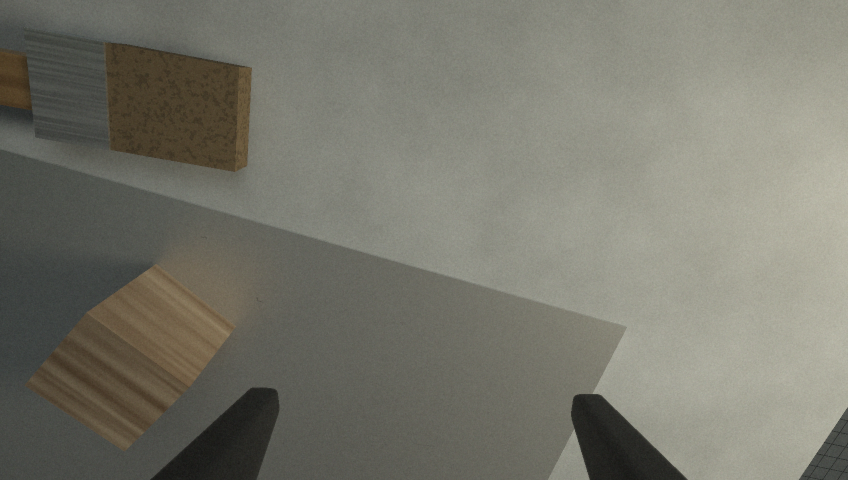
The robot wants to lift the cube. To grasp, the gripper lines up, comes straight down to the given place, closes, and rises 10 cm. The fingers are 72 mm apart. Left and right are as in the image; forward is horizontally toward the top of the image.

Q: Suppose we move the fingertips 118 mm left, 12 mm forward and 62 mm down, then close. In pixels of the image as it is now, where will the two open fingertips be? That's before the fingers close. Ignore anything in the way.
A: (5, 259) and (201, 263)

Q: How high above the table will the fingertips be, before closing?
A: 25 mm

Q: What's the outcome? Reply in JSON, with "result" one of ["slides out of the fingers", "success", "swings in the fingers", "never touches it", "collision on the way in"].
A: {"result": "never touches it"}

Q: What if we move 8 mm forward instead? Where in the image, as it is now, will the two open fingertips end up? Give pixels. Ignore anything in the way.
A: (275, 374) and (575, 380)

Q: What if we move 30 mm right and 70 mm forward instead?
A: (396, 105) and (769, 111)
